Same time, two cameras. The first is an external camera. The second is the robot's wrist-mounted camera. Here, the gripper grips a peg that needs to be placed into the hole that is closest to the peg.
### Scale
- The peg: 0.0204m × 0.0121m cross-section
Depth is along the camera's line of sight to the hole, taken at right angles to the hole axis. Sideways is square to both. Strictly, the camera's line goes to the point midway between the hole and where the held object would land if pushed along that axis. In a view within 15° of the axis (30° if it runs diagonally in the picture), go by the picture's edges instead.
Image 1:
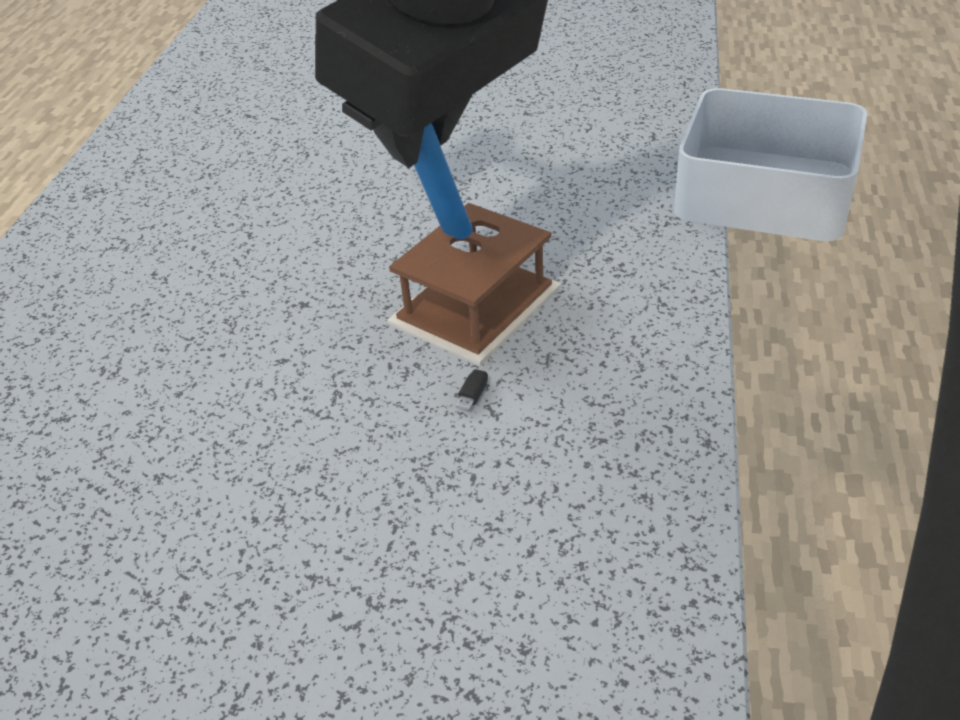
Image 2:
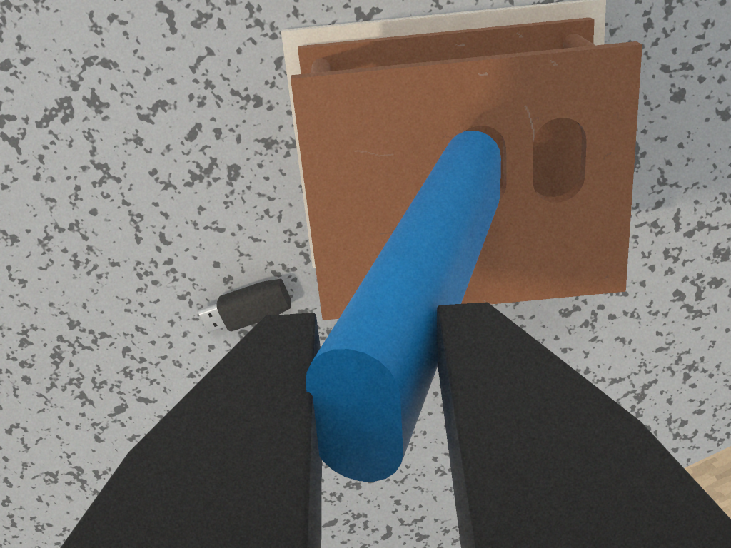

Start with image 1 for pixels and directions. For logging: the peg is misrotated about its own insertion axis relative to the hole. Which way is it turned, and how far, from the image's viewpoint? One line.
clockwise 2 degrees

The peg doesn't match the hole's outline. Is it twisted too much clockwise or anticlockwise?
clockwise

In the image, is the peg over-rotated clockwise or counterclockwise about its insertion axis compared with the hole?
clockwise

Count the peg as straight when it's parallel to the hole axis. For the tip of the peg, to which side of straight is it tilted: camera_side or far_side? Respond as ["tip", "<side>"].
["tip", "far_side"]

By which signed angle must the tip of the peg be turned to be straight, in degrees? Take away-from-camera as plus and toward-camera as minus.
-14°

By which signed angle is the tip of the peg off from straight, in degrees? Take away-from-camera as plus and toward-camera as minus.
+14°

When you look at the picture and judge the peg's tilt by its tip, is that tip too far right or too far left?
The tip is too far right.

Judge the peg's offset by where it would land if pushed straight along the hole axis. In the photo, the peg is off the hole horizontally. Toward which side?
The left side

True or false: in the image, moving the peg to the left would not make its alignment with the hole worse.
False

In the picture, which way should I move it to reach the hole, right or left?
right

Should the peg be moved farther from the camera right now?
Yes
